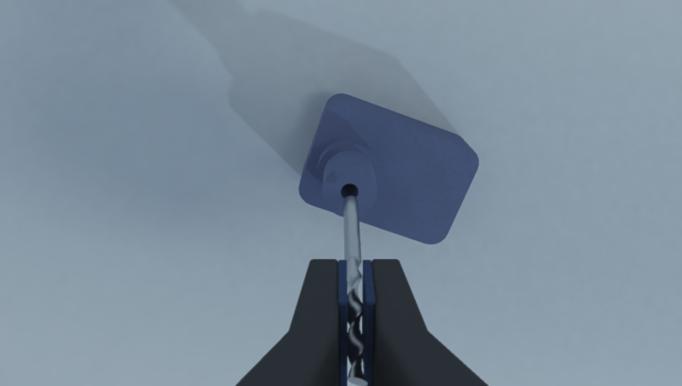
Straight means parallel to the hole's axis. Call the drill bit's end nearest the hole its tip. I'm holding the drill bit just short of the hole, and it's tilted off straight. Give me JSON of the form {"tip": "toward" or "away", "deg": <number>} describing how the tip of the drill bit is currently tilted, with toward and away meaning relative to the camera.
{"tip": "toward", "deg": 13.0}
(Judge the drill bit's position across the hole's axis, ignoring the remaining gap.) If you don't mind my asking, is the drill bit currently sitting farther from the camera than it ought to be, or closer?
farther
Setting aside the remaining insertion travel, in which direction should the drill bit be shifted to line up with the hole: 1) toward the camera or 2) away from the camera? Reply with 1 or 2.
1
